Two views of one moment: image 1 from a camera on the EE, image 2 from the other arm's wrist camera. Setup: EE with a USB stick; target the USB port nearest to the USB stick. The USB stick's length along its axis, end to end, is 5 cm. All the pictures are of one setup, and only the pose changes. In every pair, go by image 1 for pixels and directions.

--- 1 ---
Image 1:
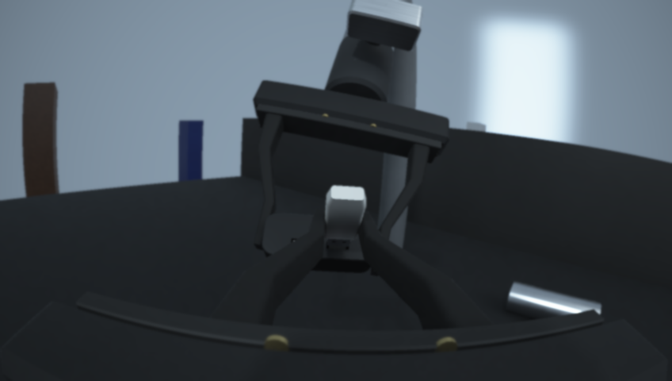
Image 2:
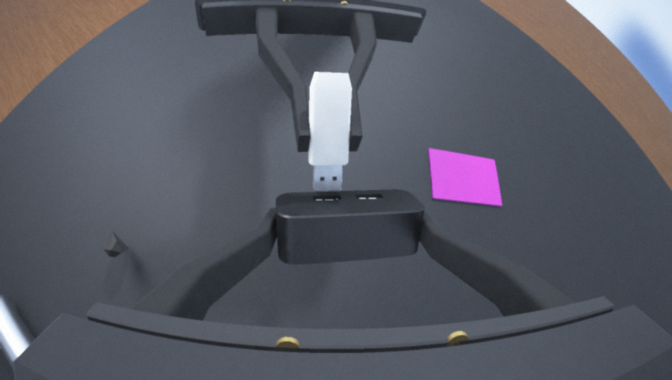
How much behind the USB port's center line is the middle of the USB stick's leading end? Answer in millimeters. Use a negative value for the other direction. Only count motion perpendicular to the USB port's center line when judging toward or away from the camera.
0.0
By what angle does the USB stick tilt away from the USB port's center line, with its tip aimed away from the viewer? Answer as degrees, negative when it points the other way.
0
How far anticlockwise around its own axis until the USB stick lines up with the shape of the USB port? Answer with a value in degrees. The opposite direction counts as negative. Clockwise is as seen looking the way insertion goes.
0
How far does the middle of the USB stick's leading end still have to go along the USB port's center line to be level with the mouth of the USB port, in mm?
4.0 mm

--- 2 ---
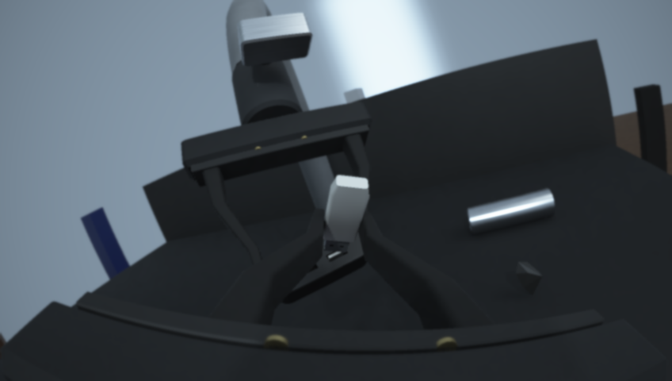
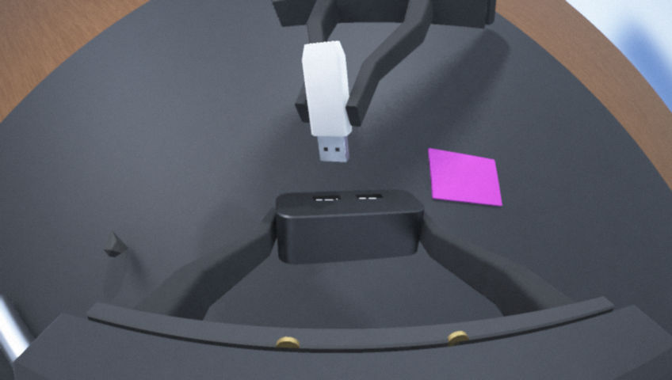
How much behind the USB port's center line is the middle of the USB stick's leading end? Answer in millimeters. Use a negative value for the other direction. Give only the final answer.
-3.8
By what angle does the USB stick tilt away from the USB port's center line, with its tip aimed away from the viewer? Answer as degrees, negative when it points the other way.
-10
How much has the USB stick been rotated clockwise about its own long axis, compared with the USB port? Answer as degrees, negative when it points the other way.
31
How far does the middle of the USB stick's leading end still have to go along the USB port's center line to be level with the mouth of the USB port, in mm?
16.7 mm

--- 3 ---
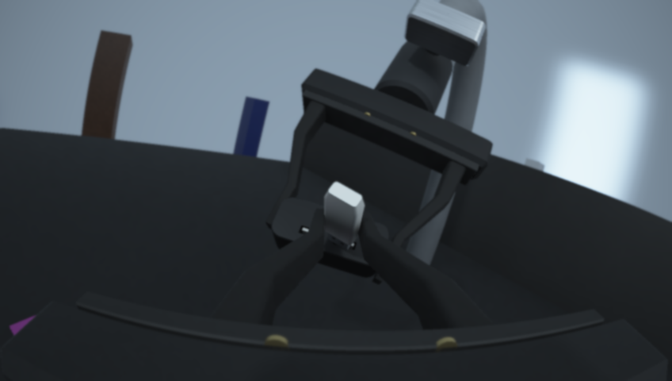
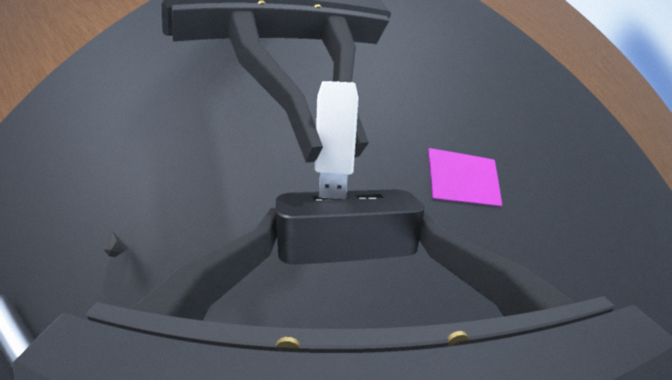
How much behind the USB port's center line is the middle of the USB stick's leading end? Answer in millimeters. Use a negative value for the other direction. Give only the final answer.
0.2
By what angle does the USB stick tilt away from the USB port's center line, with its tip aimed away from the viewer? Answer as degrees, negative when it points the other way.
1
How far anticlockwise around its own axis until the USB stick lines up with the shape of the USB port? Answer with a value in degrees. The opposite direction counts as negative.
15
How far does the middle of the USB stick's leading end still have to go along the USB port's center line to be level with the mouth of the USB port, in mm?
0.2 mm

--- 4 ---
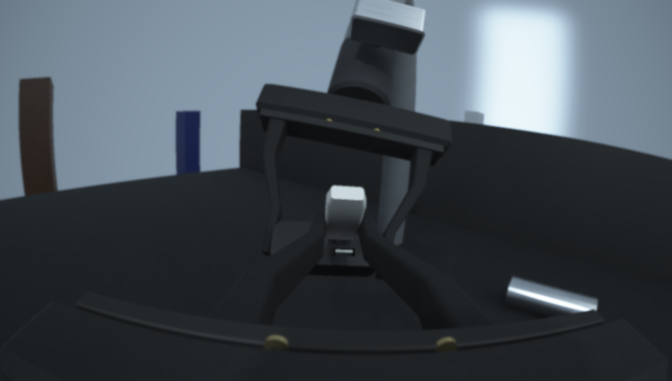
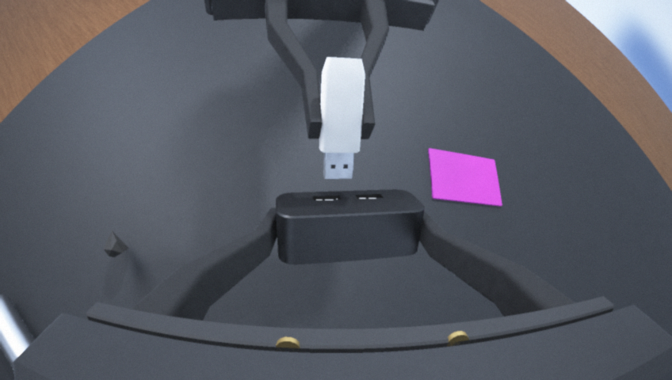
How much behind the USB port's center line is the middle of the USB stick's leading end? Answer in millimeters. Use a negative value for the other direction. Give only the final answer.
1.0
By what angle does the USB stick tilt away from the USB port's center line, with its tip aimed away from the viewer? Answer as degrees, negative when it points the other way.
-2
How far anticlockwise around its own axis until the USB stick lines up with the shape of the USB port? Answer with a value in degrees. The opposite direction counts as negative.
1
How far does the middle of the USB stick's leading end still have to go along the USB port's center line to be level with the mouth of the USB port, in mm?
10.1 mm

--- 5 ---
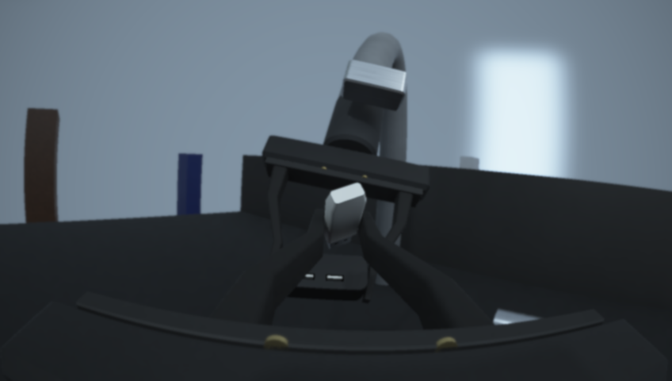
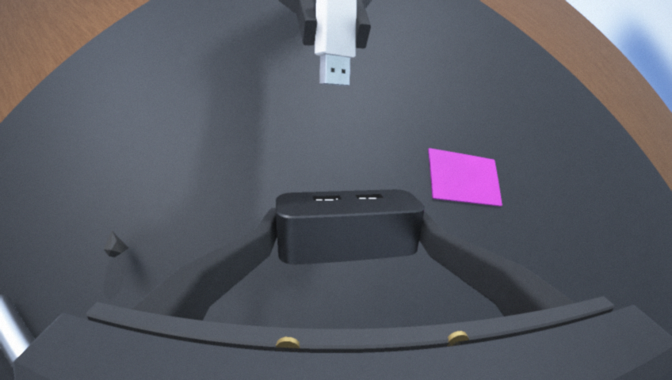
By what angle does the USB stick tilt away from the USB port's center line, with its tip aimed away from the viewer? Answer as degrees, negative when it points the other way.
6
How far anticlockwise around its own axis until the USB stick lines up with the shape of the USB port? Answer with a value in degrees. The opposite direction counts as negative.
-25
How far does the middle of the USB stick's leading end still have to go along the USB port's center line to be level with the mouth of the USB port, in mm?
49.1 mm
